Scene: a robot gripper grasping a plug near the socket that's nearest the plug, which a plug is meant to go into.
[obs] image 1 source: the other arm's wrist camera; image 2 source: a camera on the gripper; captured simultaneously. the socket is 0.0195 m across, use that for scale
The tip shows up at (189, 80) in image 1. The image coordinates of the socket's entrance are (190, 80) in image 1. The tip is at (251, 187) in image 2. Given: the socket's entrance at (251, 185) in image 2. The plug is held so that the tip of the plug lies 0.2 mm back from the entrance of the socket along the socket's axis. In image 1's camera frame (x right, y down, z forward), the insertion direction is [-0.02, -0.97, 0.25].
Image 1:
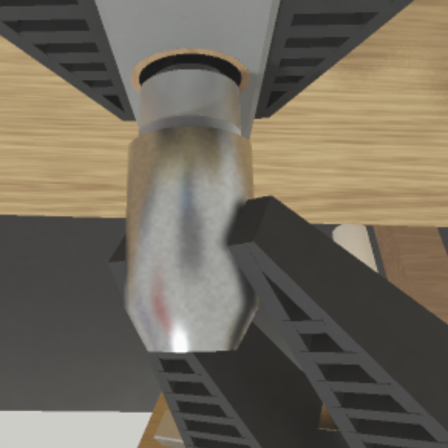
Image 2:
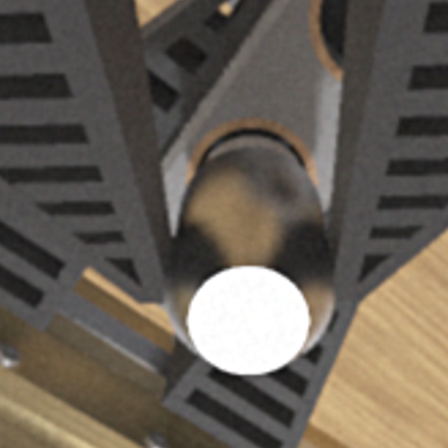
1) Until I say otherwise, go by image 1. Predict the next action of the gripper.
It's lined up and straight, so guide it straight in.
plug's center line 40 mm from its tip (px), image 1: (191, 296)
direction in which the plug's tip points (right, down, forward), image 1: [-0.02, -0.97, 0.25]
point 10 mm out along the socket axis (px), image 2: (250, 207)
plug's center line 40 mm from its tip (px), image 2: (249, 292)
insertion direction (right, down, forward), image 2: [0.02, -0.60, 0.80]
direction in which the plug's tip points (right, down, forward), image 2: [0.02, -0.60, 0.80]
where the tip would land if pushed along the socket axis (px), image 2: (251, 187)
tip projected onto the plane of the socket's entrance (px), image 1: (189, 80)
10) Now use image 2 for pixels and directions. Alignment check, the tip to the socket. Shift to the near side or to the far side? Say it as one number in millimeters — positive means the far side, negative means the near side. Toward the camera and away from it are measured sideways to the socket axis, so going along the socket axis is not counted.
0
